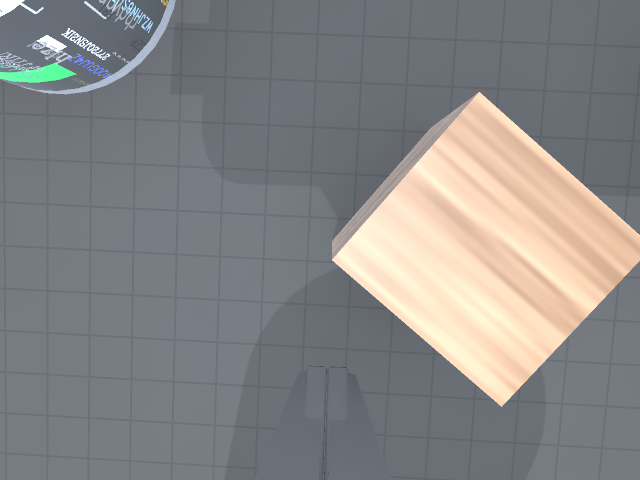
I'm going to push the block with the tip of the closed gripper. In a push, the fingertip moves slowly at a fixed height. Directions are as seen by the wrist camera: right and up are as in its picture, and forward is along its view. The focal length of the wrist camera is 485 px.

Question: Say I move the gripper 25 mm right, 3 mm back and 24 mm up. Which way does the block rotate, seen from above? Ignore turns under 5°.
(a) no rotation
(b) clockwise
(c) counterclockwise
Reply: a

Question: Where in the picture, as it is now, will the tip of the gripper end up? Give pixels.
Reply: (431, 278)

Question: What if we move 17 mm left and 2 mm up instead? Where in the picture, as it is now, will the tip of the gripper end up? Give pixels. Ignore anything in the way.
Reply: (258, 366)

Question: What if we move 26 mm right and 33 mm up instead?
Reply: (435, 242)

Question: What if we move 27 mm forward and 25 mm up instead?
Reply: (325, 267)

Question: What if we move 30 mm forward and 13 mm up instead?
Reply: (325, 304)

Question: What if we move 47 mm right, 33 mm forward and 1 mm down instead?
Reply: (476, 348)

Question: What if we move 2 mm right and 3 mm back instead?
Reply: (336, 378)
